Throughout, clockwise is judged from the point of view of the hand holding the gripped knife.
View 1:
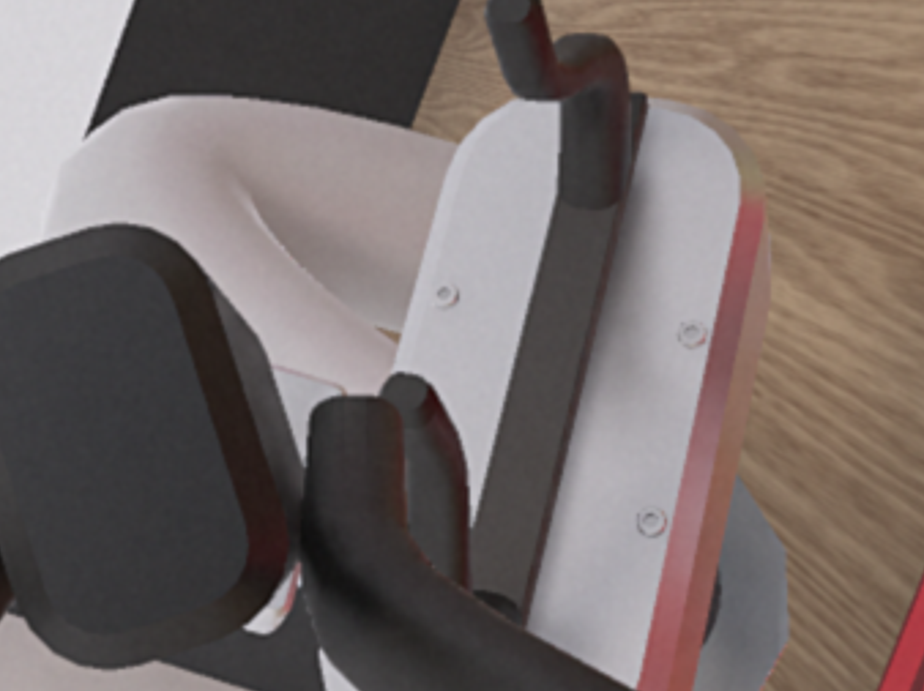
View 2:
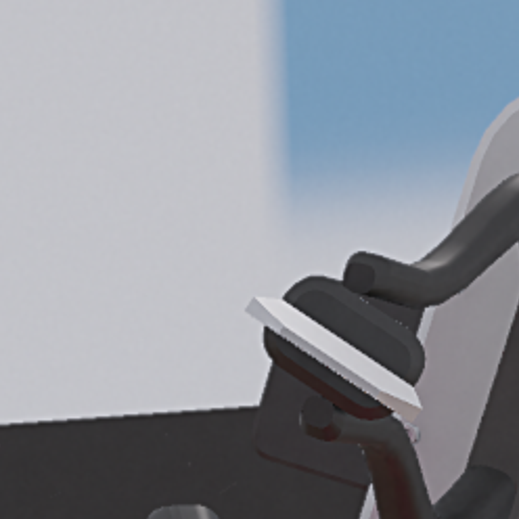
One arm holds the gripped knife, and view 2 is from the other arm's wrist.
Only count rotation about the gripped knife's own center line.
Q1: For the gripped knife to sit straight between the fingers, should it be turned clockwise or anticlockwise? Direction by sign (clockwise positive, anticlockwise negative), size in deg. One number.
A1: 18
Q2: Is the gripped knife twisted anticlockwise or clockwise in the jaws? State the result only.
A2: Anticlockwise
